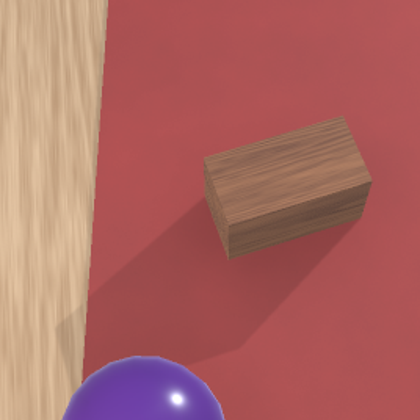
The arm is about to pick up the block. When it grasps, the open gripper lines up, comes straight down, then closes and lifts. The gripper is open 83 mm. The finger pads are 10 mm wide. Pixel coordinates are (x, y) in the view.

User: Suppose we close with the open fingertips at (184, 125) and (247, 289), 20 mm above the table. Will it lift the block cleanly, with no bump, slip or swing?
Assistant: Yes.
